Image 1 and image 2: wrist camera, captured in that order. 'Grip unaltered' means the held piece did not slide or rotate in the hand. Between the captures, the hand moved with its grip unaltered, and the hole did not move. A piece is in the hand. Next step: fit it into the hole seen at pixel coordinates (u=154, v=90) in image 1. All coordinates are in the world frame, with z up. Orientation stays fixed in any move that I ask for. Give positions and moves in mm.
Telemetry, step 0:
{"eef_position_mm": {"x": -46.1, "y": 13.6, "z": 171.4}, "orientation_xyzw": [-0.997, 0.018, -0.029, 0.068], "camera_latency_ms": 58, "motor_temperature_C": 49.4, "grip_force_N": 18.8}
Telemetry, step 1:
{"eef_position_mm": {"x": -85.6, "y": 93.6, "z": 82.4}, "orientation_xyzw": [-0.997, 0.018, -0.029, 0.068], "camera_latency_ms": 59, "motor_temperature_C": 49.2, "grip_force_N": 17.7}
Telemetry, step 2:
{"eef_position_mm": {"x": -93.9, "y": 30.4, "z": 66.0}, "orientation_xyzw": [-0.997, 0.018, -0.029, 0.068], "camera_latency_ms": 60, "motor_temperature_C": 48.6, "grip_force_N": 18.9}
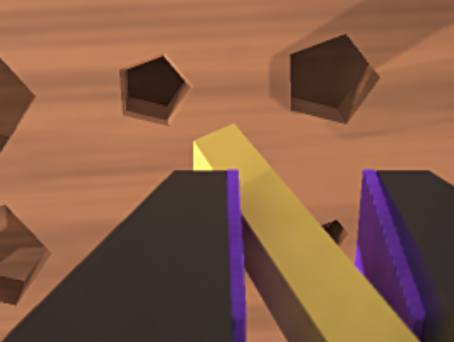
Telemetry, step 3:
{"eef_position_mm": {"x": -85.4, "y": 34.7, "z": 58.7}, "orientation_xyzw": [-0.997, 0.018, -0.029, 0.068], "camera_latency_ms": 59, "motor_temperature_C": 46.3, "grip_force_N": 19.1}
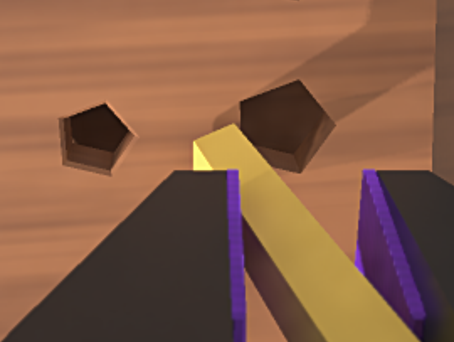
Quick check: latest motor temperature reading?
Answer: 46.3 C
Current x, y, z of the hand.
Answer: {"x": -85.4, "y": 34.7, "z": 58.7}
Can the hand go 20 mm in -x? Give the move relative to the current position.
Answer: {"x": -20.0, "y": 0.0, "z": 0.0}
